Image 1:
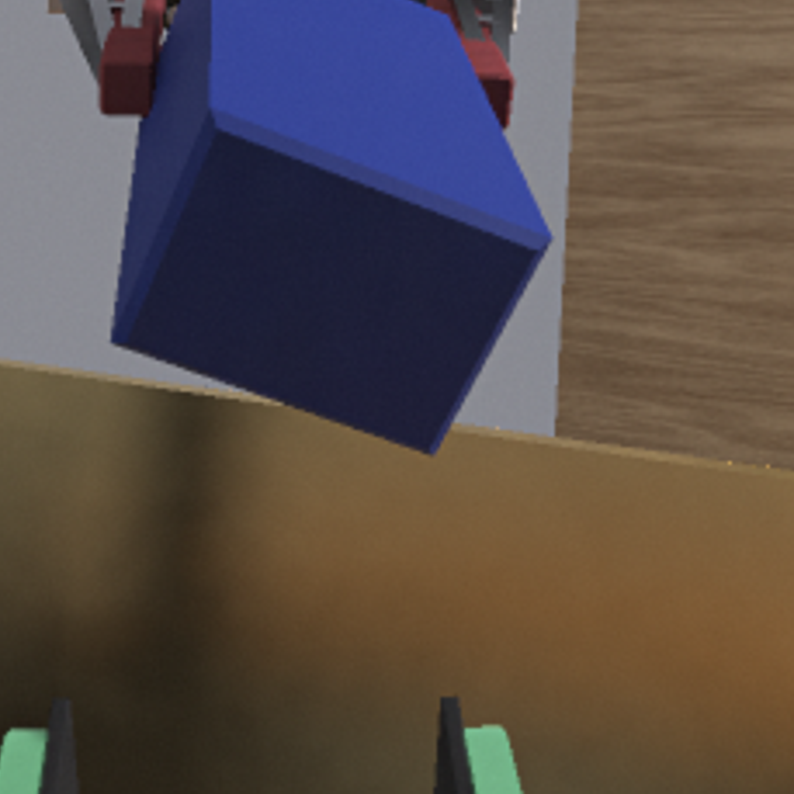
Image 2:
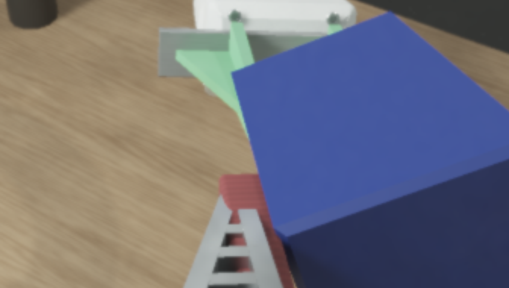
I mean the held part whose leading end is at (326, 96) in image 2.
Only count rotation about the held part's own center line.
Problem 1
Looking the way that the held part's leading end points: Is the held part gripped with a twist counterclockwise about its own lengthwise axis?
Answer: yes

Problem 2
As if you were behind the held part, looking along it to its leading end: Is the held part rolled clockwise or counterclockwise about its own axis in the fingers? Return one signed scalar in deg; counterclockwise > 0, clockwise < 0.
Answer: 20
